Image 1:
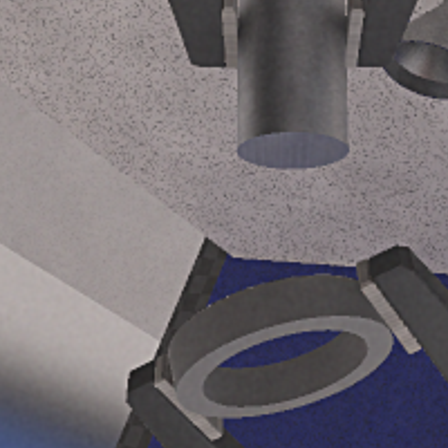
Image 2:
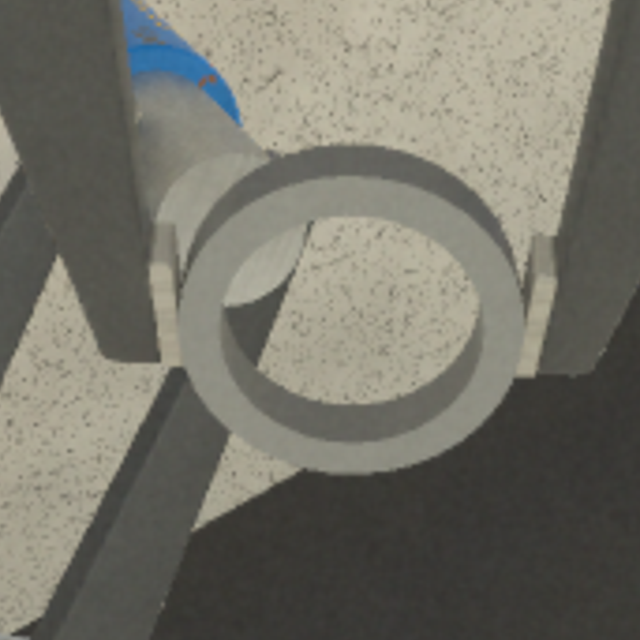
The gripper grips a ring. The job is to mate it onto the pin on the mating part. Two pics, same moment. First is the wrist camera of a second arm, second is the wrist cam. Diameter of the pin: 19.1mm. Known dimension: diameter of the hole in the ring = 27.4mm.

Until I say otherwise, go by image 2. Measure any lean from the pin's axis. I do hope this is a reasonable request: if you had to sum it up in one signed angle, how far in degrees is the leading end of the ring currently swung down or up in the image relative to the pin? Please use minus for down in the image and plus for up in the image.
+8°

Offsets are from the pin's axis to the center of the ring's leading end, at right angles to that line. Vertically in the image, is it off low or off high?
High

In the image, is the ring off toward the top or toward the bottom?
Top

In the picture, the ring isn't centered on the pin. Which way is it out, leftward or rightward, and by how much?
Rightward, 4.7 mm

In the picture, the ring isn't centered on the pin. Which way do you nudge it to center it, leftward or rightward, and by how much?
Leftward, 4.7 mm

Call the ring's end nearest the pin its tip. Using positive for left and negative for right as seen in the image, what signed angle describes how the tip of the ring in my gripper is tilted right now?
-20°

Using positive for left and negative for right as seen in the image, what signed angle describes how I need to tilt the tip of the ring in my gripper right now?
20°
